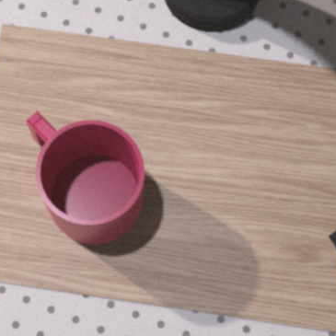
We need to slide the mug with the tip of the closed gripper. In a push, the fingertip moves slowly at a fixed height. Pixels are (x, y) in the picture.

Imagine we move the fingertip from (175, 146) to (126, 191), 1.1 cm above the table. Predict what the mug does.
It slides, and turns clockwise by about 15° (seen from above).
